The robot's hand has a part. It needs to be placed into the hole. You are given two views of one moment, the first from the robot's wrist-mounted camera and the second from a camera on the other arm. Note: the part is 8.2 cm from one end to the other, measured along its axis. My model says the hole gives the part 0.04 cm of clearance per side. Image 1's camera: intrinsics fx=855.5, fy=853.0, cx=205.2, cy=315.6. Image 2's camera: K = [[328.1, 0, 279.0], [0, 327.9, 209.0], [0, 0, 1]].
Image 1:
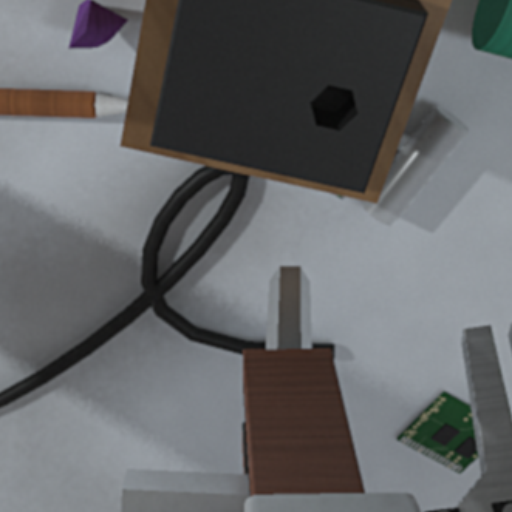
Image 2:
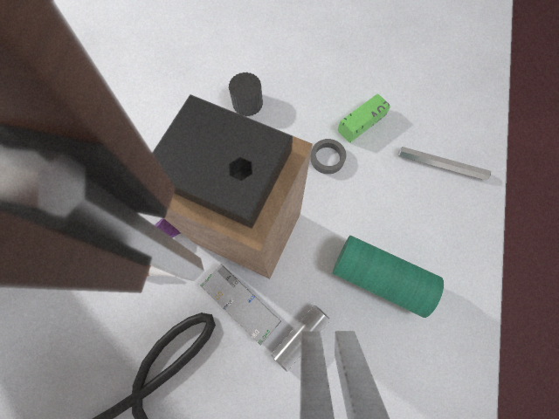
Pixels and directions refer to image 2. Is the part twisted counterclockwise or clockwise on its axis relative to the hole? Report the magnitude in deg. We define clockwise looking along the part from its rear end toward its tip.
14° counterclockwise
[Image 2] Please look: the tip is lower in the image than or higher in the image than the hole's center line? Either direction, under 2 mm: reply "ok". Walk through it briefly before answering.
Tip at [191, 268], hole at [240, 168]
Gap along the axis ≈ 0.4 mm
Pushed straight in, it lands at [192, 268]
Its miss has a component of 99.8 px down in the image
Scale that way ≈ 2.47 px/mm
Offset = 99.8 / 2.47 = 40.4 mm
Answer: lower
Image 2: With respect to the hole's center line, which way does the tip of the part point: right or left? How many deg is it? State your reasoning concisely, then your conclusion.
Tip at [191, 268]
50 mm back along its center line: [124, 231]
If it were straight, that would be at [133, 238]
The difference has a component of 9.7 px left
At about 4.43 px/mm, that's 9.7 / 4.43 = 2.2 mm
Its rear end leans asin(2.2 / 50) = 3° that way, so its tip points right
Answer: 3° right
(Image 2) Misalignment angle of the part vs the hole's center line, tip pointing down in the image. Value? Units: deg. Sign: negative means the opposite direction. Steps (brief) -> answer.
Tip at [191, 268]
50 mm back along its center line: [124, 231]
If it were straight, that would be at [133, 238]
The difference has a component of 7.2 px up in the image
At about 4.38 px/mm, that's 7.2 / 4.38 = 1.6 mm
Its rear end leans asin(1.6 / 50) = 2° that way, so its tip points down in the image
Answer: 2
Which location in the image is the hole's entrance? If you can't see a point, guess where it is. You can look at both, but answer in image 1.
[334, 108]
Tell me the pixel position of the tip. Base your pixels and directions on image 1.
[289, 280]
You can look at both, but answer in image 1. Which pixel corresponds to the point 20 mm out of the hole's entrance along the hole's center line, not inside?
[342, 142]
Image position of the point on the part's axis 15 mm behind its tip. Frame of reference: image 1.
[289, 312]
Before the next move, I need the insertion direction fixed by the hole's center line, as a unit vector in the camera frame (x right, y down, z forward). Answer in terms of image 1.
[0.04, -0.54, 0.84]
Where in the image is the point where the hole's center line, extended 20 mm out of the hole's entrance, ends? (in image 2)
[233, 144]
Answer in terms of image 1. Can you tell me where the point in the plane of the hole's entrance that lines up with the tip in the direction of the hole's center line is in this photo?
[289, 279]
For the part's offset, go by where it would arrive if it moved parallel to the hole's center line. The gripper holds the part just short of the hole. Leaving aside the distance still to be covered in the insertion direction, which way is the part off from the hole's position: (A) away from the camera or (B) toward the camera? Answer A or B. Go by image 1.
A
